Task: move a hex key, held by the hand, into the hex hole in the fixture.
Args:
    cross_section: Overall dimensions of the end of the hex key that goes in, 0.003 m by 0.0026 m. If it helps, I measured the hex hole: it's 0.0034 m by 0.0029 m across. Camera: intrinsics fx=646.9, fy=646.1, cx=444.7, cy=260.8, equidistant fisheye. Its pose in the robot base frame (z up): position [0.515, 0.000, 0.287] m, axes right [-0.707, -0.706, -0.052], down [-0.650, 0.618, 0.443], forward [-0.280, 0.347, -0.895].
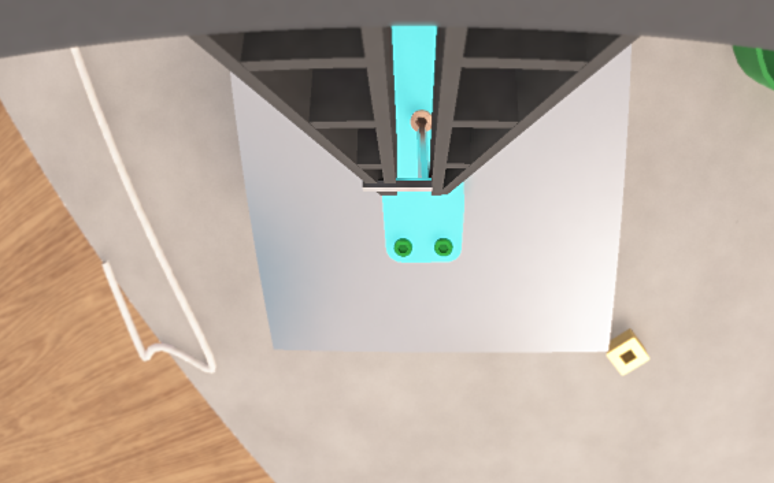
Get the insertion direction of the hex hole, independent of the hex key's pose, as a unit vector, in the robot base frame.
[0.00, 0.00, -1.00]
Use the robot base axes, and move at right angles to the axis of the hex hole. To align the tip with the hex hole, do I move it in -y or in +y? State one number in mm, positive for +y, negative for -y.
-1.9
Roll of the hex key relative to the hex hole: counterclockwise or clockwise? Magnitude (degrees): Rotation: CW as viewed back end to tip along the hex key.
Unclear from this view: somewhere between 29.0 degrees clockwise and 3.0 degrees counterclockwise. I'd look again from closer, or from another side.
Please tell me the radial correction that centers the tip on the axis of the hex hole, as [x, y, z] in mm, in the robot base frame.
[2.0, -1.9, 0.0]
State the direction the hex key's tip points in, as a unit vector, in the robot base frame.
[0.10, 0.04, -0.99]
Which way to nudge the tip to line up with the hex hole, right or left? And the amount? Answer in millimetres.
Left, 1.0 mm
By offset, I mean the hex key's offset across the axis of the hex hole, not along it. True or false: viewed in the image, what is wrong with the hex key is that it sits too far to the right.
True
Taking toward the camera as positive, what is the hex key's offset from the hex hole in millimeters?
-2.5 mm
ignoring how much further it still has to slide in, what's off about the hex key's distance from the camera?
it's too far
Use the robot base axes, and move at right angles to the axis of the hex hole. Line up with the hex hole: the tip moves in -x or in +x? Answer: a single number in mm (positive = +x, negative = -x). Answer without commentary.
2.0
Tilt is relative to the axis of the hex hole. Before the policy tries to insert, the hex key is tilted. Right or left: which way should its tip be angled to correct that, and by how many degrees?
Right, 6.4 degrees
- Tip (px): [421, 131]
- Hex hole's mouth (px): [421, 122]
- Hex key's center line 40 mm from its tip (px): [425, 184]
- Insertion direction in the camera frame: [0.05, -0.44, 0.90]
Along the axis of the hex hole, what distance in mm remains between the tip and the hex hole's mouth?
Unclear from nearly end-on: probably 0 to 5 mm. A look from the side would help.
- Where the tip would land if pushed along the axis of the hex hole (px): [421, 131]
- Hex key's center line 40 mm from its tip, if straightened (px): [406, 176]
